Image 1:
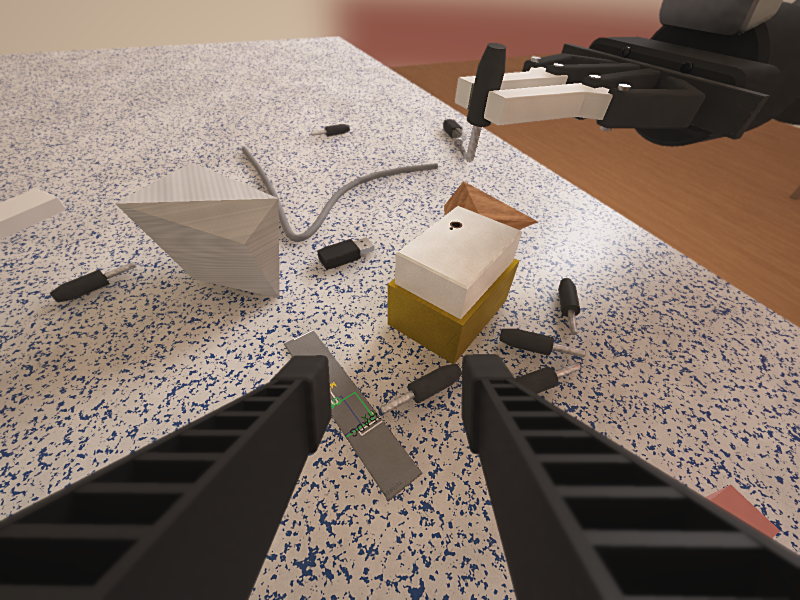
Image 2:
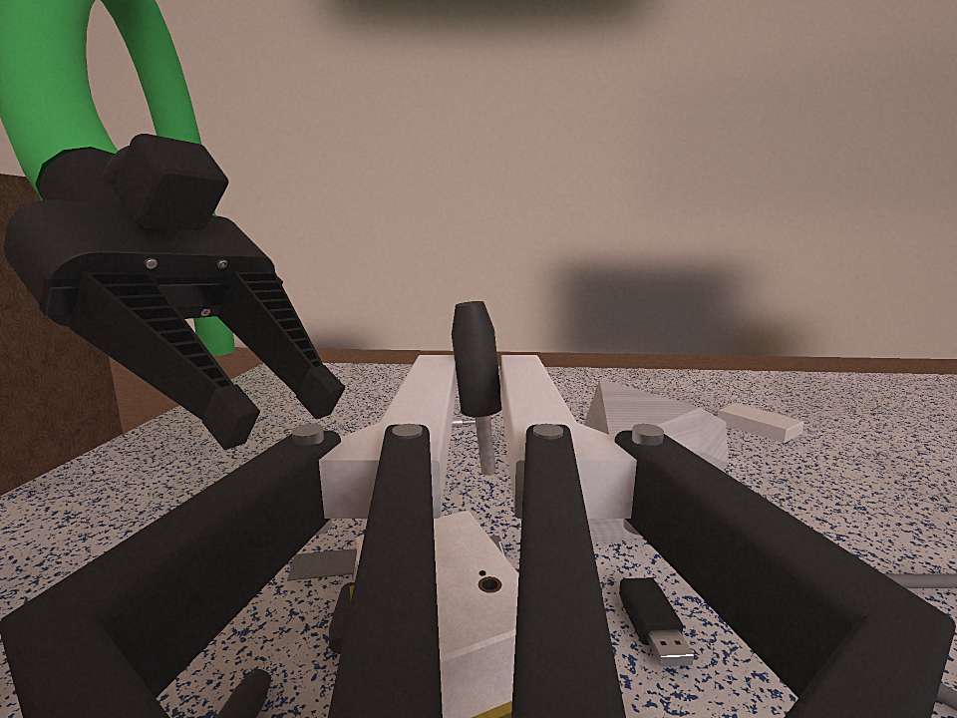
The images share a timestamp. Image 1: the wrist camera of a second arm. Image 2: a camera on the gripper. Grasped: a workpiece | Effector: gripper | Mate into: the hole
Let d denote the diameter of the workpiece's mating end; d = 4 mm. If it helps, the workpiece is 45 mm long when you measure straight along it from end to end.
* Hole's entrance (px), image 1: (456, 224)
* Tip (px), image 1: (469, 160)
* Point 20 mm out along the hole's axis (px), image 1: (461, 190)
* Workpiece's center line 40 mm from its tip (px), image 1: (492, 62)
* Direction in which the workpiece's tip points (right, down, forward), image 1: [-0.08, 0.62, 0.78]
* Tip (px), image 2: (488, 473)
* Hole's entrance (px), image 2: (490, 584)
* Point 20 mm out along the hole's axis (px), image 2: (490, 521)
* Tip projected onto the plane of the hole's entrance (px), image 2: (488, 587)
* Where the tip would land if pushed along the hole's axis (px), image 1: (458, 224)
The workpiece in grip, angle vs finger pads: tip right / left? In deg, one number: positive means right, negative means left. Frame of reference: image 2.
6
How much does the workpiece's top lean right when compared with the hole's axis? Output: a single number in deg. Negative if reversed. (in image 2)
-6
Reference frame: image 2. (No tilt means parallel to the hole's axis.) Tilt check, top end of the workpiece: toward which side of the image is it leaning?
Left
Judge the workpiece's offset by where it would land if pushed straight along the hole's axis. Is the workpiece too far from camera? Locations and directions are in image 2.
No
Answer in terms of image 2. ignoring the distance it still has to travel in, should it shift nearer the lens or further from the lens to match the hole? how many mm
further from the lens, 1 mm
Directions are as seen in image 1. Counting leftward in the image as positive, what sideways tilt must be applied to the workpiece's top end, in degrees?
4°
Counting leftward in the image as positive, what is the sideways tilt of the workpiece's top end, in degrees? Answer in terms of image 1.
-4°
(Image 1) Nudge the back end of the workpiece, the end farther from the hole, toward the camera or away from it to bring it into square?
Away from it
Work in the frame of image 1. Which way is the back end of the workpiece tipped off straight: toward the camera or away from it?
The back end is tipped toward the camera.
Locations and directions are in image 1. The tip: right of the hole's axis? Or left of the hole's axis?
Right
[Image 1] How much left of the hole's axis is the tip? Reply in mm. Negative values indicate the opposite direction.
-1
